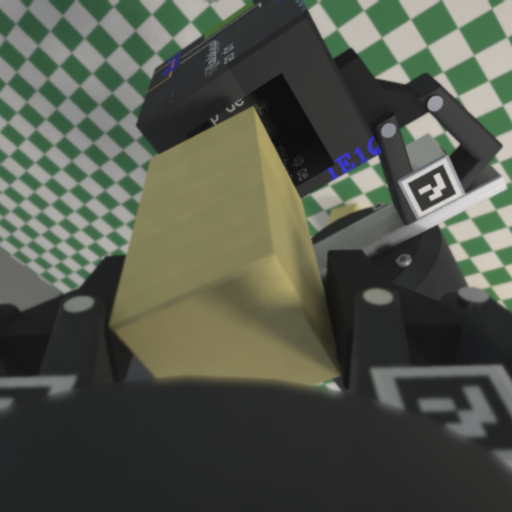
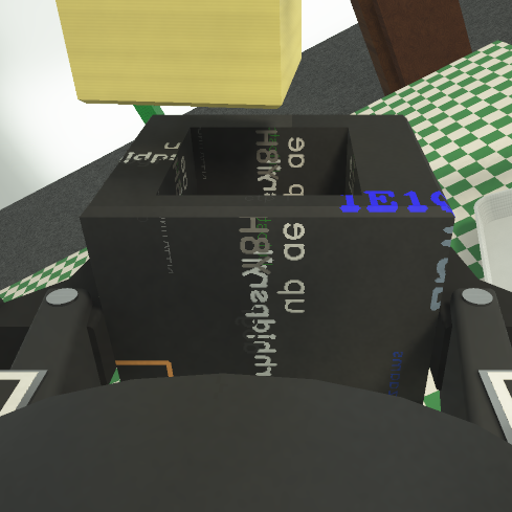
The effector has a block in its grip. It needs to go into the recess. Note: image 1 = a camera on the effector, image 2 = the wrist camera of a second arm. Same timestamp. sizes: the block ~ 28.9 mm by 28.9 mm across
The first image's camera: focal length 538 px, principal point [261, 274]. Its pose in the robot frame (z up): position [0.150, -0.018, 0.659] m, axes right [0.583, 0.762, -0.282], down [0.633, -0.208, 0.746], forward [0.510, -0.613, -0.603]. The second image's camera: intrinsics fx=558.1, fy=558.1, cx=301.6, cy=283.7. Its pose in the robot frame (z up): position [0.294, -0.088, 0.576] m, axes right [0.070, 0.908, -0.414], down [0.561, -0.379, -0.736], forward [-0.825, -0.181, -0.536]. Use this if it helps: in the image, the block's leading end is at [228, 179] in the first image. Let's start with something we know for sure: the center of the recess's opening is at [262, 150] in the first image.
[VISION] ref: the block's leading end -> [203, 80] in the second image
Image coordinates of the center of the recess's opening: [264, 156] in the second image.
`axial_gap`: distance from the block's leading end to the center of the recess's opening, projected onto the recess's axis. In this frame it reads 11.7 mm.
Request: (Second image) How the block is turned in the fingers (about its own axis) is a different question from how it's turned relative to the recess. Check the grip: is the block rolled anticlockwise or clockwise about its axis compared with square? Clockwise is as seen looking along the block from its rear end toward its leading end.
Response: anticlockwise

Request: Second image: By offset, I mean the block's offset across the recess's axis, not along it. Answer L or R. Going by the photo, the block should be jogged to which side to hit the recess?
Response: R

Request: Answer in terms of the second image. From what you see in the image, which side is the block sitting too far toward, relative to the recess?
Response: The left

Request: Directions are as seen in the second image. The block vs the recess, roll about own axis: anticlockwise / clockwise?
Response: clockwise

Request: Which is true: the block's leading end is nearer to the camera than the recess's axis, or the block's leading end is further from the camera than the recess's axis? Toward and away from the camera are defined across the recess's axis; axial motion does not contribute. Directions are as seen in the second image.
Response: further

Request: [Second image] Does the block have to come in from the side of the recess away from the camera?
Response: Yes
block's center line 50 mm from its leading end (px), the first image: [231, 299]
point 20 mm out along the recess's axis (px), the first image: [267, 183]
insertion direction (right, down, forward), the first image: [-0.06, -0.59, 0.80]
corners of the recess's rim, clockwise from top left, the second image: [190, 127], [348, 127], [362, 195], [155, 195]
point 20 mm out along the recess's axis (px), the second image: [259, 27]
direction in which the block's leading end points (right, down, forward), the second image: [0.00, 0.83, 0.56]
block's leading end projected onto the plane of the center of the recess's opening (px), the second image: [210, 150]
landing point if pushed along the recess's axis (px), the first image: [228, 160]

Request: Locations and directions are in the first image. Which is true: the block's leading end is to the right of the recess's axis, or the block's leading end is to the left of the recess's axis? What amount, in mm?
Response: left, 9.7 mm

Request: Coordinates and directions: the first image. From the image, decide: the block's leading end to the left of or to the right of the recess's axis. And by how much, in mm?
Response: left, 9.7 mm
